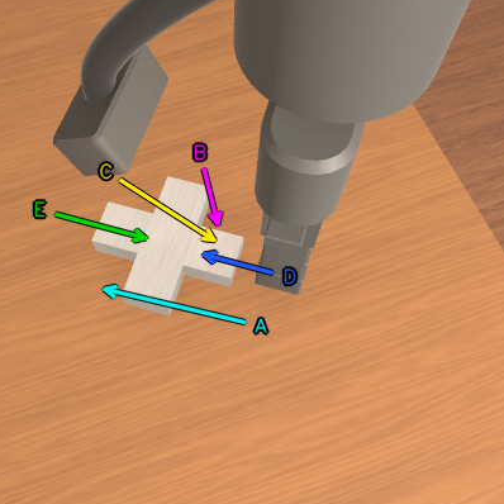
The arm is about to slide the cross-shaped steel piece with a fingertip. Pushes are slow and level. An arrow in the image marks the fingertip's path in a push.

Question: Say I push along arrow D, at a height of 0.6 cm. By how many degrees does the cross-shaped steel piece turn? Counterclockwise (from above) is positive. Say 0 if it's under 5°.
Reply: 0
